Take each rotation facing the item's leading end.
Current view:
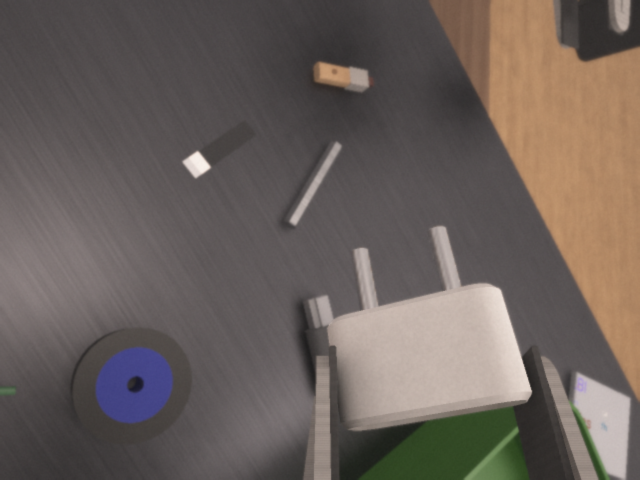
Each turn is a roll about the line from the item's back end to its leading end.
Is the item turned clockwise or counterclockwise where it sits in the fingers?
Clockwise
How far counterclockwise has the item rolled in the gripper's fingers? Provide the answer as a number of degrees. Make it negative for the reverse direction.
-22
